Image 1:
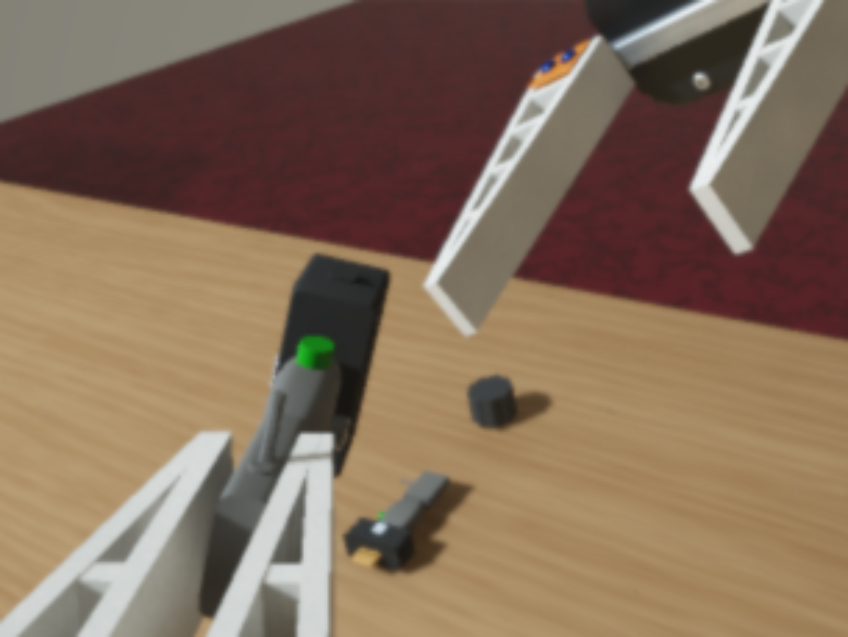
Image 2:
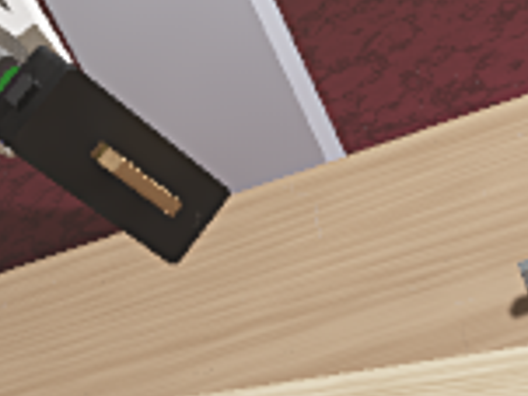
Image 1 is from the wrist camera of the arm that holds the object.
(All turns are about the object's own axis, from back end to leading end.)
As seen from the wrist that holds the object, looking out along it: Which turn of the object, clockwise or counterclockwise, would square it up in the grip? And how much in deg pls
13° counterclockwise
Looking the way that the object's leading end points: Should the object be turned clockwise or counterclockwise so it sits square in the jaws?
Counterclockwise
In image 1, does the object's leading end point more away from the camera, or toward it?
Away
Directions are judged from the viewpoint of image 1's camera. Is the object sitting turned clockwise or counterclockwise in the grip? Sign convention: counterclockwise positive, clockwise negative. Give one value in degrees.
-13
